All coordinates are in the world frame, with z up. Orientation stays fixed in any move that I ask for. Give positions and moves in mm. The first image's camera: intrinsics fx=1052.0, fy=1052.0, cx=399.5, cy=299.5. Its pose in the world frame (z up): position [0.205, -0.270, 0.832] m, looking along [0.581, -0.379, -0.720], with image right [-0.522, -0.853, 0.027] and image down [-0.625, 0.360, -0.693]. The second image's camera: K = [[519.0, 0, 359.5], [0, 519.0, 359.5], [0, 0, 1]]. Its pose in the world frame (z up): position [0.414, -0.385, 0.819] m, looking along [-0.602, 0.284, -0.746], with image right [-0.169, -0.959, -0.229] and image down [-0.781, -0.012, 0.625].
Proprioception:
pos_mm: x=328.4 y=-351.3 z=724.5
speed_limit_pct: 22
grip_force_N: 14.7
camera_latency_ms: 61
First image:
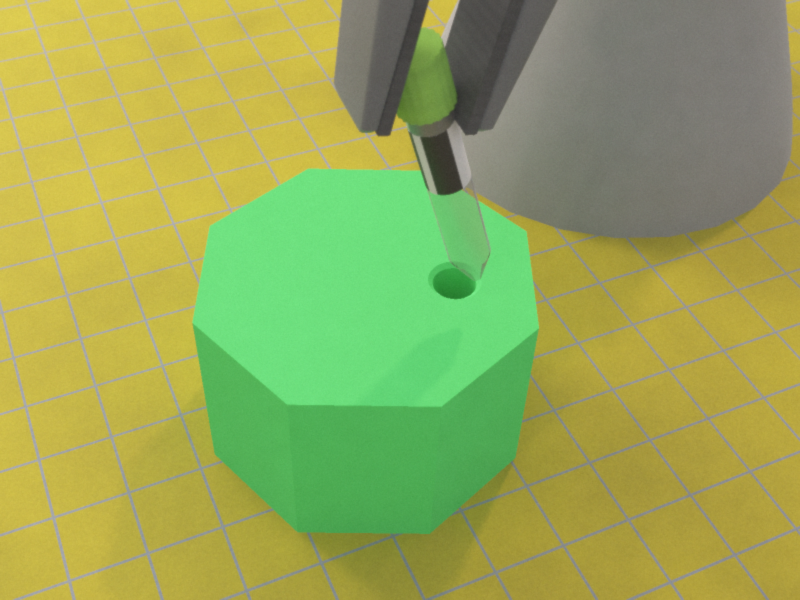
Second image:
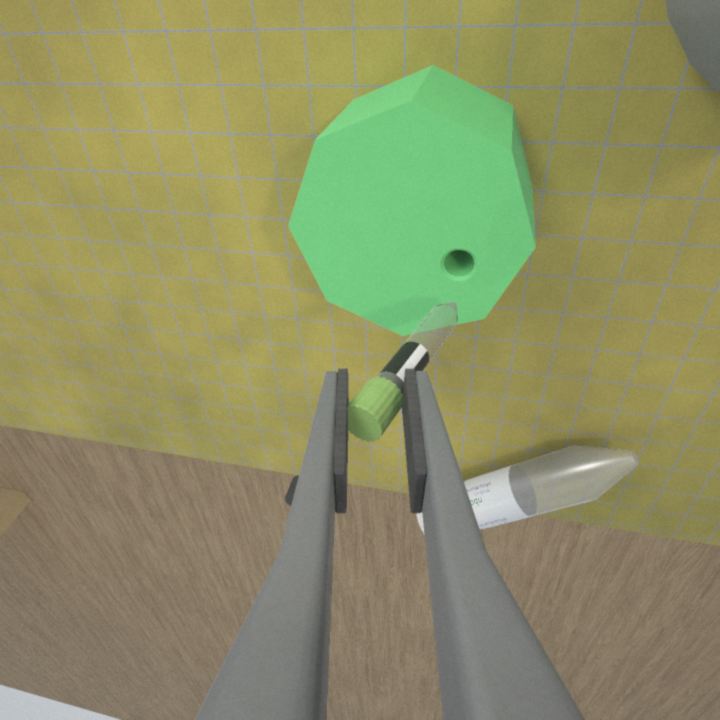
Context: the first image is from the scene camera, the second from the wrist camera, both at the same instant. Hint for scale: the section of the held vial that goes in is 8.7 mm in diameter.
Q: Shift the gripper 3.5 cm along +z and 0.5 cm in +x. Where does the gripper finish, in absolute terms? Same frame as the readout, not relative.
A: x=333.4 y=-351.3 z=759.5
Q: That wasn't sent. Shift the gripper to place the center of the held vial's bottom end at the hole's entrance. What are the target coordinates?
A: x=337.2 y=-352.5 z=715.3
